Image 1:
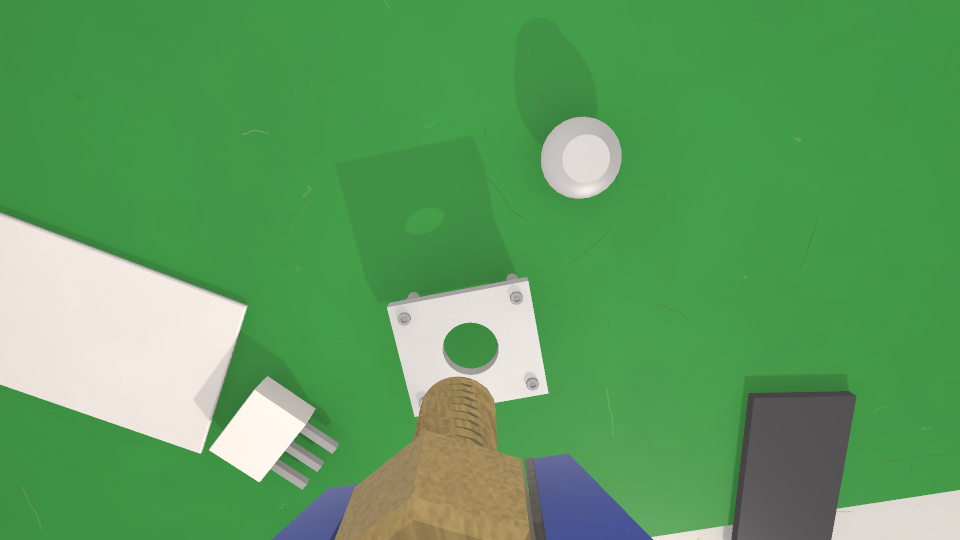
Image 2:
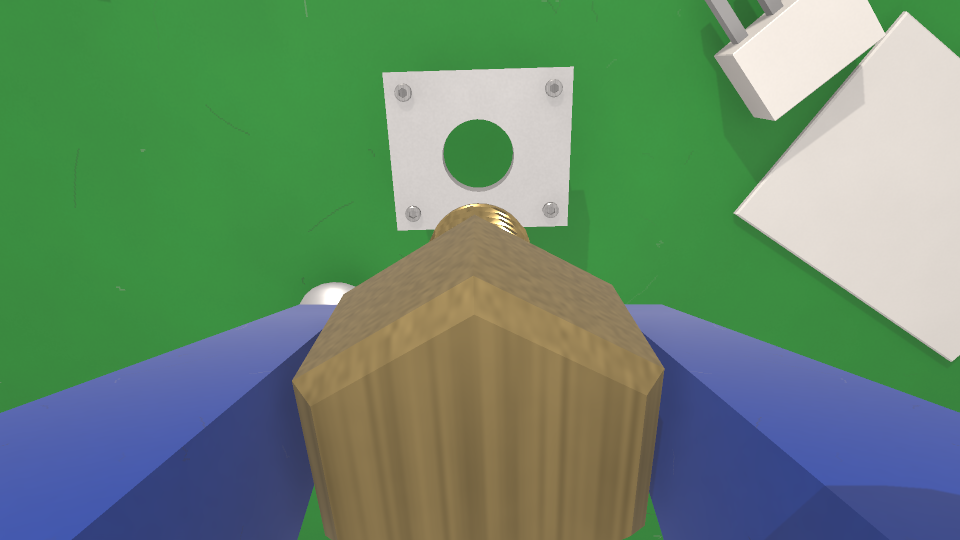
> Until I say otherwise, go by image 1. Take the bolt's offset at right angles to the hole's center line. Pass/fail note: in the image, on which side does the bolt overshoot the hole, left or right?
Left
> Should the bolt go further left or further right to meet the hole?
right
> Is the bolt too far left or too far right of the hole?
left
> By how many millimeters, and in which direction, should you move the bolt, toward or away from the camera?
8 mm away from the camera
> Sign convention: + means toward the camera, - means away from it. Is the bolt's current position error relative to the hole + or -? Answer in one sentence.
The error is +.
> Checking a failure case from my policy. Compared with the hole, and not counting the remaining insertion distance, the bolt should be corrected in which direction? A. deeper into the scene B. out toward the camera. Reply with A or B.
A
